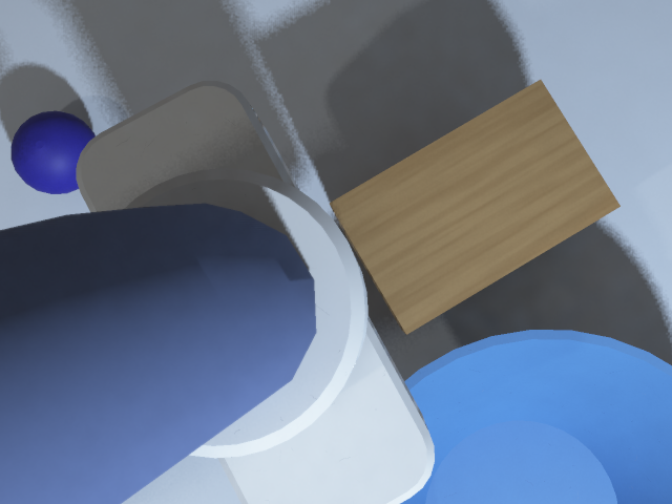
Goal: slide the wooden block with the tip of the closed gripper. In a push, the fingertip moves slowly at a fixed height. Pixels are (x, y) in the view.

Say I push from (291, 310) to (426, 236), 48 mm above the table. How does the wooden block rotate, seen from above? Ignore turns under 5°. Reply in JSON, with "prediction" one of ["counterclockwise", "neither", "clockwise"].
{"prediction": "neither"}
